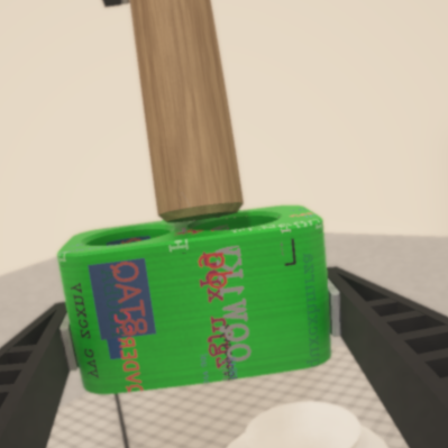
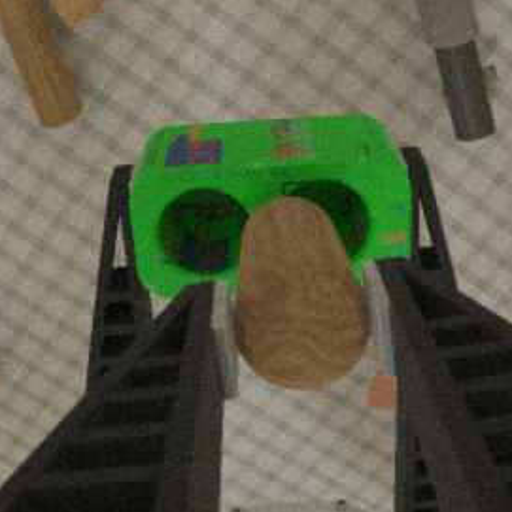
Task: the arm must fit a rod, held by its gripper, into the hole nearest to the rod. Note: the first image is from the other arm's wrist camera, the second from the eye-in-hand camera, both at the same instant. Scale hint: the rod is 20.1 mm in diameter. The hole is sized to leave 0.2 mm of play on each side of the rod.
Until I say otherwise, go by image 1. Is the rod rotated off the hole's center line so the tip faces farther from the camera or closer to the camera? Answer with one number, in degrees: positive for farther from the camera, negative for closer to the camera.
-13
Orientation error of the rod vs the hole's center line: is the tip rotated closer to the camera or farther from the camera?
closer
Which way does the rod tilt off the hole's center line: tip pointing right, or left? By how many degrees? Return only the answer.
1° right
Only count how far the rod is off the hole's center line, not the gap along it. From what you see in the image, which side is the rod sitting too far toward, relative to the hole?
The left
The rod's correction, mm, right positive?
7.5 mm
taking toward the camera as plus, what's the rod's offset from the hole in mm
+2.5 mm
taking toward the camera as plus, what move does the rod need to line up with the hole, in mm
-2.5 mm
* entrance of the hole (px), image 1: [234, 220]
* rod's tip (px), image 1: [201, 217]
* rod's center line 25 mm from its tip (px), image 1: [186, 113]
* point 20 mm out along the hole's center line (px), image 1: [224, 135]
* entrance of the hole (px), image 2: [323, 226]
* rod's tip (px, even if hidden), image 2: [288, 242]
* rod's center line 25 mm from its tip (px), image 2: [292, 266]
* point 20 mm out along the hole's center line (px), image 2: [332, 266]
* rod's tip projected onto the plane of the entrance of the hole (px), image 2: [288, 238]
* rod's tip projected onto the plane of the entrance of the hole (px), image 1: [203, 226]
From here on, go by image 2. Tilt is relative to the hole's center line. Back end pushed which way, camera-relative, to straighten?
Away from the camera.
